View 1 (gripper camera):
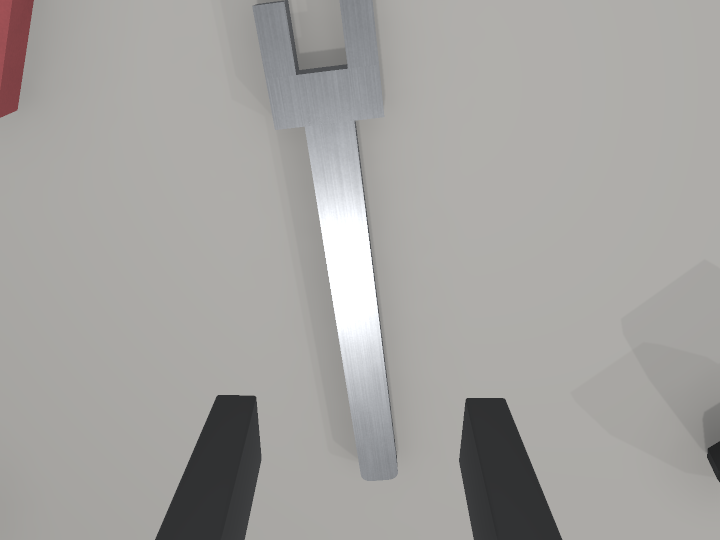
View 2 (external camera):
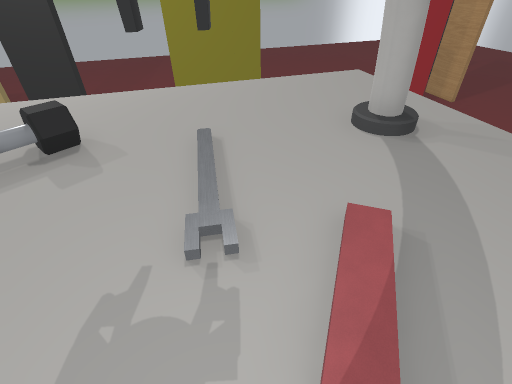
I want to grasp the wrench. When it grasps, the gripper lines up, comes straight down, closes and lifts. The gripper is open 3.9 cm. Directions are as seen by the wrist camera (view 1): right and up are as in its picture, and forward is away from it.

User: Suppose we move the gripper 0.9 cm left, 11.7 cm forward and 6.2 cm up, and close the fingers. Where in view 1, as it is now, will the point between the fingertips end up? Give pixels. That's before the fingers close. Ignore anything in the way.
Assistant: (335, 187)

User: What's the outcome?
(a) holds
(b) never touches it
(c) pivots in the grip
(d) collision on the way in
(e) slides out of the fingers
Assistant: b

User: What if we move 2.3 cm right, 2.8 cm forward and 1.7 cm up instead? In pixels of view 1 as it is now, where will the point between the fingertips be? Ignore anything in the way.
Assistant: (456, 326)
